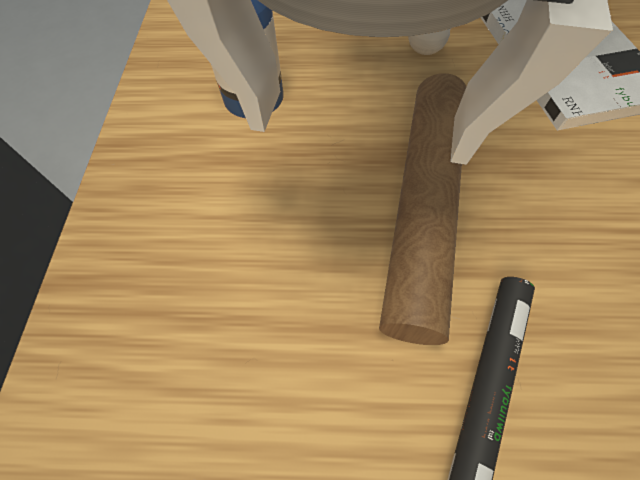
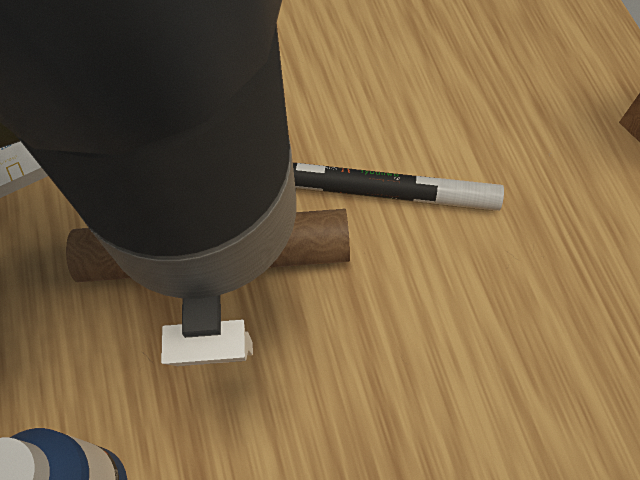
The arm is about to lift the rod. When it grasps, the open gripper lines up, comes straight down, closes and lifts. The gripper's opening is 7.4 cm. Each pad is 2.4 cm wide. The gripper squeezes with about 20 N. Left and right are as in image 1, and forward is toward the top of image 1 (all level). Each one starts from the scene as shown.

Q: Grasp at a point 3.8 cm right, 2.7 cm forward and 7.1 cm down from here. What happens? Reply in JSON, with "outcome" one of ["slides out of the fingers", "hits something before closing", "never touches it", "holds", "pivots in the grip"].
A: {"outcome": "holds"}

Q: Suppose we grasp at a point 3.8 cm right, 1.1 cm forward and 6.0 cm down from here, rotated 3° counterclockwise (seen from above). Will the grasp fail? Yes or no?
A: No

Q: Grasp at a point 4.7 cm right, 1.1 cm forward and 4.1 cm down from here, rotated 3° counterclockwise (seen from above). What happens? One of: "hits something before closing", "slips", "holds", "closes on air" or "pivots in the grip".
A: closes on air
